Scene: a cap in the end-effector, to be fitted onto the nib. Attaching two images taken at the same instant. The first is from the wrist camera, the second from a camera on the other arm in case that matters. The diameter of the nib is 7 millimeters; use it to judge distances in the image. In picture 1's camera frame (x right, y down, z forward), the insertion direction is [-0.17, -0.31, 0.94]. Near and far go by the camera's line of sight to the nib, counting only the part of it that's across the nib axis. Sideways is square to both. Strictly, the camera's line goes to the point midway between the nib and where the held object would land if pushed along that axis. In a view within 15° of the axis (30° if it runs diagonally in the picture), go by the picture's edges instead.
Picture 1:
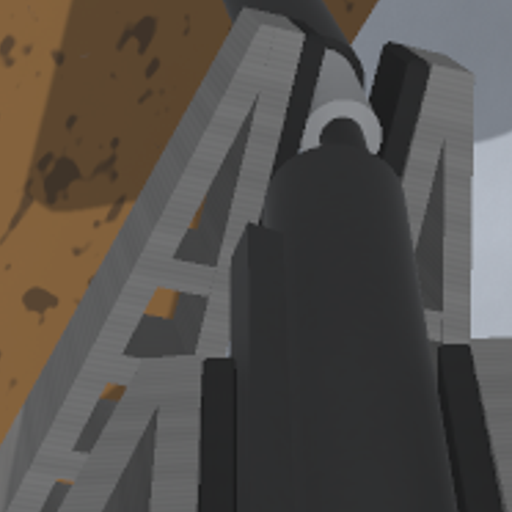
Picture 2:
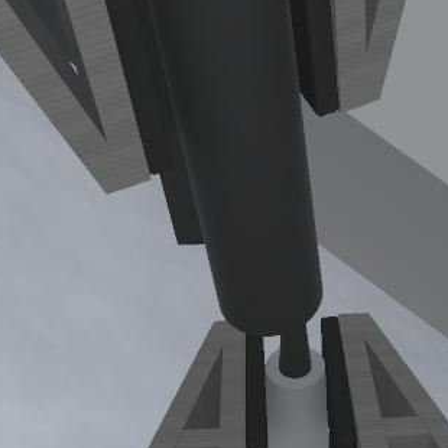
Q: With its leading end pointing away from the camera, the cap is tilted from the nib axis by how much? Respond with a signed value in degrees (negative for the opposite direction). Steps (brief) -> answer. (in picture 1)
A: Leading end at (334, 205)
30 mm back along its center line: (359, 468)
If it were straight, that would be at (425, 405)
The difference has a component of 32.9 px farther from the camera
At about 15.31 px/mm, that's 32.9 / 15.31 = 2.1 mm
Its tail end leans asin(2.1 / 30) = 4° that way, so its leading end points closer to the camera
Answer: -4
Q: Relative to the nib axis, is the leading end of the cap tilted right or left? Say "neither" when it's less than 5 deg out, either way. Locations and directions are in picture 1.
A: Right
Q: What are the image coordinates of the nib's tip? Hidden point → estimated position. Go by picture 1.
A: (361, 177)
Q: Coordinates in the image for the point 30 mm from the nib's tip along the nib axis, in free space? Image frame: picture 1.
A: (457, 364)
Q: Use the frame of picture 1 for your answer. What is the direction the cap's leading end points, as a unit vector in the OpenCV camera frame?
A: [-0.05, -0.44, 0.90]
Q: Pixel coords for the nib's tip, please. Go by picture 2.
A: (293, 305)
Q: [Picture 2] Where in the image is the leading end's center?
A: (271, 296)
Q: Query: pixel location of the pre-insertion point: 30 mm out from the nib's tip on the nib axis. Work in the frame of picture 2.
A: (283, 33)
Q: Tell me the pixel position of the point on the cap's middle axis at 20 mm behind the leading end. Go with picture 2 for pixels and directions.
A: (244, 142)
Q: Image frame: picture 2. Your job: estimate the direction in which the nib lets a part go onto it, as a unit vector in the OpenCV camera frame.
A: [0.03, 0.85, 0.53]
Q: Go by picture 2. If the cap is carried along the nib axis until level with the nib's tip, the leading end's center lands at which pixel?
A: (272, 317)
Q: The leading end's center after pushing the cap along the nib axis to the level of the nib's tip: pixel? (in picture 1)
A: (327, 191)
